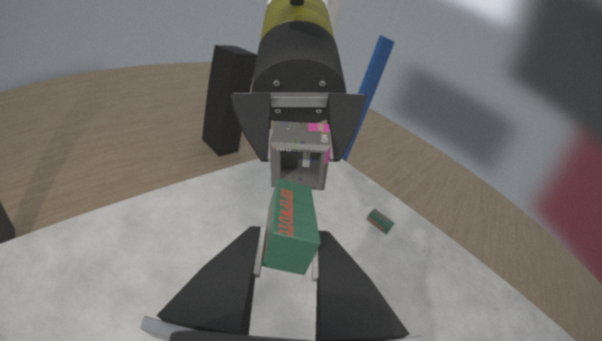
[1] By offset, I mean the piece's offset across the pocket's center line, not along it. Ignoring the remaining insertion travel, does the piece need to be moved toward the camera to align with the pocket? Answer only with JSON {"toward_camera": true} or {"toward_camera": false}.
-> {"toward_camera": true}
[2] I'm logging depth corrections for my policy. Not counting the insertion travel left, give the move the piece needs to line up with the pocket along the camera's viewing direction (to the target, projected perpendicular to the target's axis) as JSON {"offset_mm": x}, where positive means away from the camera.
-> {"offset_mm": -4.2}
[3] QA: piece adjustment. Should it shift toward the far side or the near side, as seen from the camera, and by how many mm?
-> Near side, 4.2 mm
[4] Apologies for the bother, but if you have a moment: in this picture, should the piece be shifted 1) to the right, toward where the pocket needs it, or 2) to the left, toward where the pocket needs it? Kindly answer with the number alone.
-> 1
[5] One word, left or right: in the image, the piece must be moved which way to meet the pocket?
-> right
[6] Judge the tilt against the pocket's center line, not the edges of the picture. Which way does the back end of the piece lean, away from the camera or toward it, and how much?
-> Toward the camera, 17 degrees.
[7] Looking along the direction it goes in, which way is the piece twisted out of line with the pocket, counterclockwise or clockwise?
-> It's twisted 15° clockwise out of line.
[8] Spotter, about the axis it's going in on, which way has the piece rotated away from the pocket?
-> Clockwise
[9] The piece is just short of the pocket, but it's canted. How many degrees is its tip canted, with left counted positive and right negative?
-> +3°
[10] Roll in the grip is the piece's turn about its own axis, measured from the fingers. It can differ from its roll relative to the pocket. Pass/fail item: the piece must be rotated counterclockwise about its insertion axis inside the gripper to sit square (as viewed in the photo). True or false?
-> True
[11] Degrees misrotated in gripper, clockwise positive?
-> +15°
